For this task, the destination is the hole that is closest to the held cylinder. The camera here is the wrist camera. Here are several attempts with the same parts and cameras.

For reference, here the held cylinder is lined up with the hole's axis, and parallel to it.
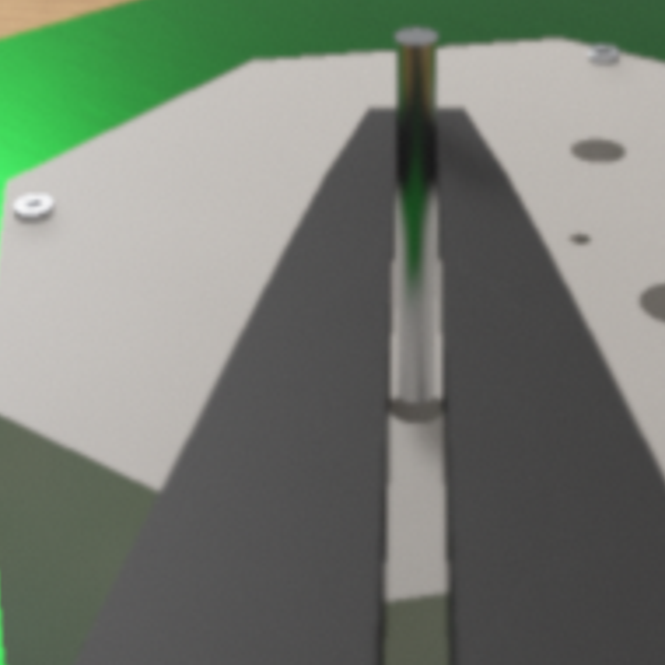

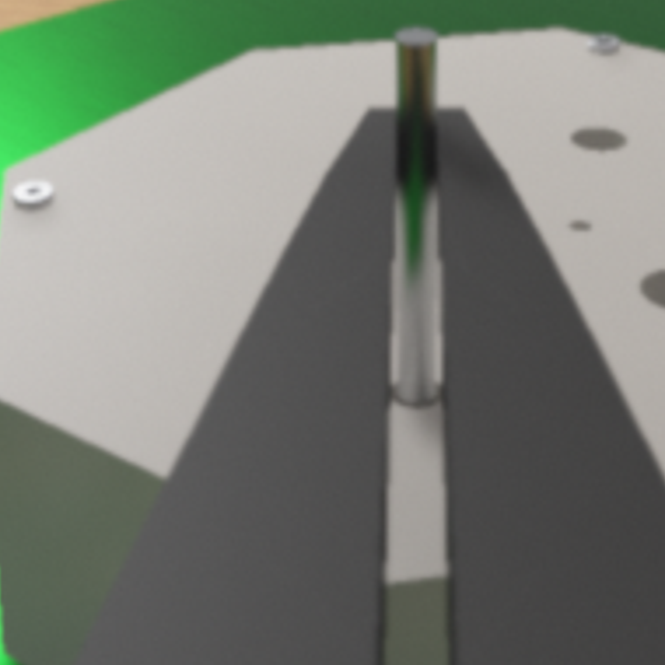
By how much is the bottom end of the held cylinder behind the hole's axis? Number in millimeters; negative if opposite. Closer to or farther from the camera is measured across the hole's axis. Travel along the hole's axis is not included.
0.0
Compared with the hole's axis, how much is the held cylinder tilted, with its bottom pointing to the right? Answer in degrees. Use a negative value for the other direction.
0

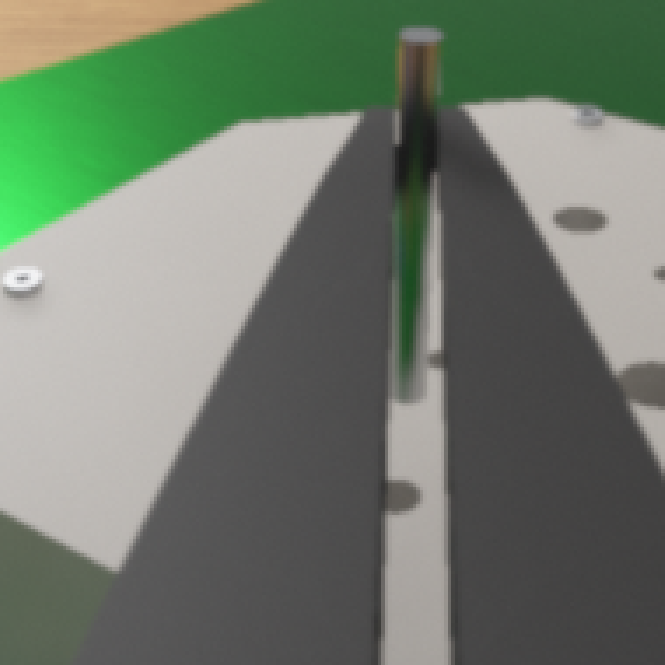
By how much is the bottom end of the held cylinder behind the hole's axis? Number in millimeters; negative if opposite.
-0.7
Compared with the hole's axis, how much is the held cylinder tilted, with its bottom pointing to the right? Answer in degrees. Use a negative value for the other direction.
-2

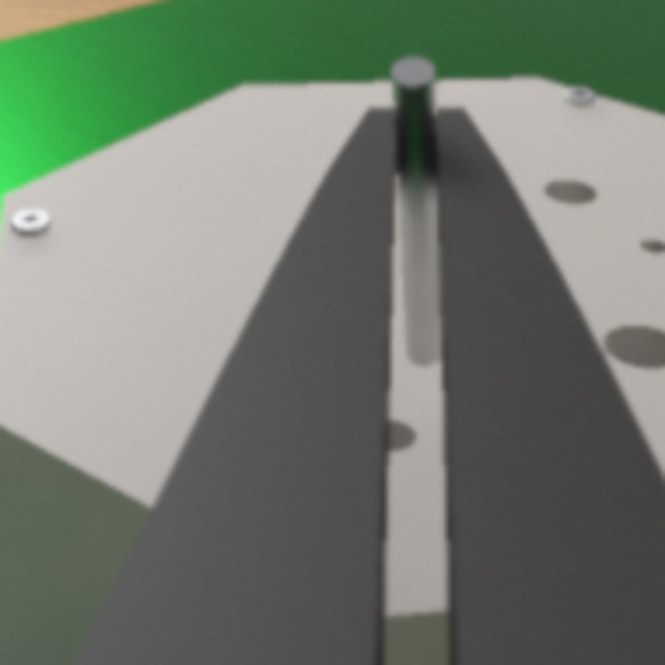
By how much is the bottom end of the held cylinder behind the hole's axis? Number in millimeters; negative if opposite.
+0.3
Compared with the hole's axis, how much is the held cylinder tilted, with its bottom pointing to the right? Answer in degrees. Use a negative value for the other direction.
+4

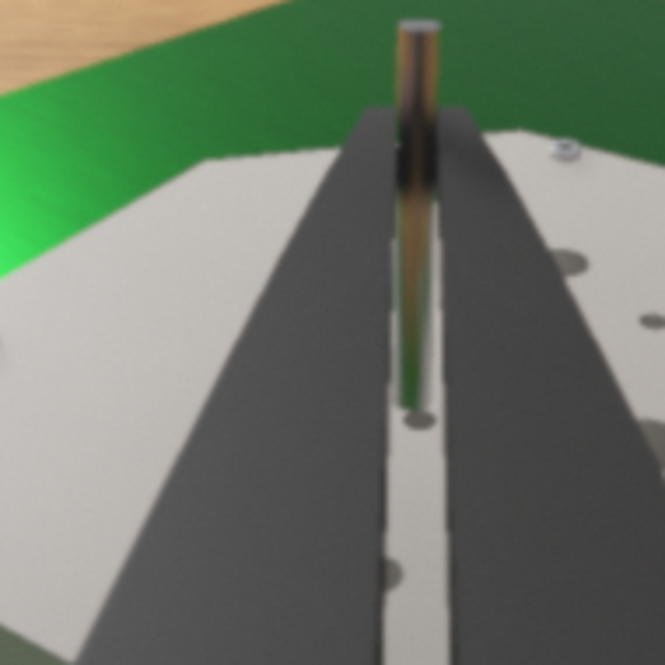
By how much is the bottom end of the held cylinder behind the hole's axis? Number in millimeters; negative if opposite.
+7.1
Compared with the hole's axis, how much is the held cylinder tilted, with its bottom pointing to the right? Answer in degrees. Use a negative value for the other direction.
-1

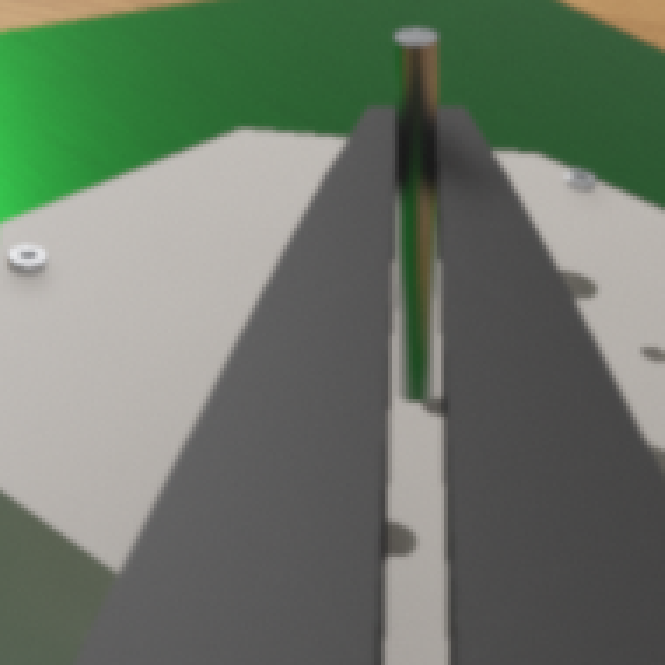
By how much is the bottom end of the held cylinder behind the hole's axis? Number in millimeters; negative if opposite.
-1.2
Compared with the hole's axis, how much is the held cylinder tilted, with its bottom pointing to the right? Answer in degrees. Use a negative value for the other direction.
+10

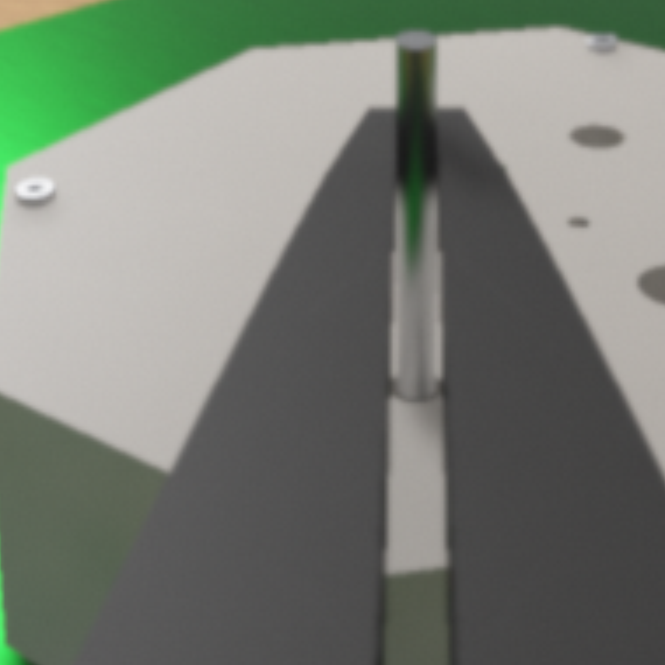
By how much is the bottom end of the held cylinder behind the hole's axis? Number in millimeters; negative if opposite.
-0.5
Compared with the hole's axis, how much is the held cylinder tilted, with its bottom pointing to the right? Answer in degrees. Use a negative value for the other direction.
0

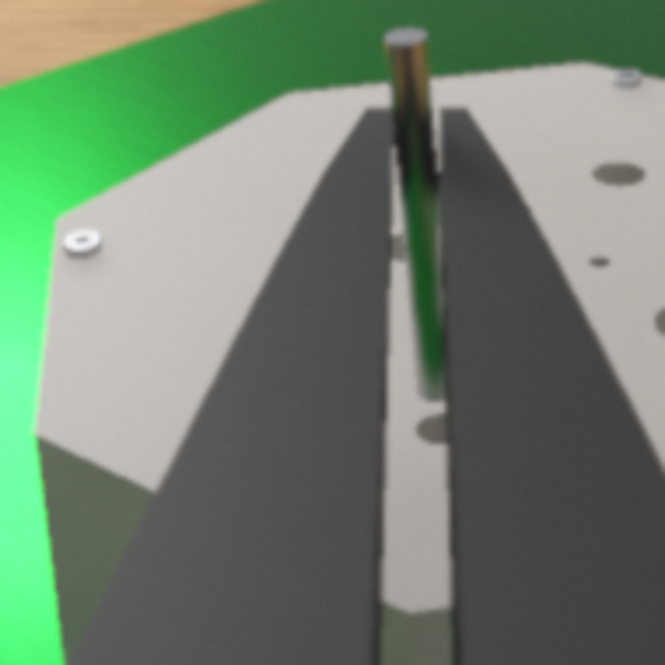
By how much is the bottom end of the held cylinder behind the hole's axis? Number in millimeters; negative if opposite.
-9.0
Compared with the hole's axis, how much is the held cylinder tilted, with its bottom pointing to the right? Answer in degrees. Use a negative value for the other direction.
+2
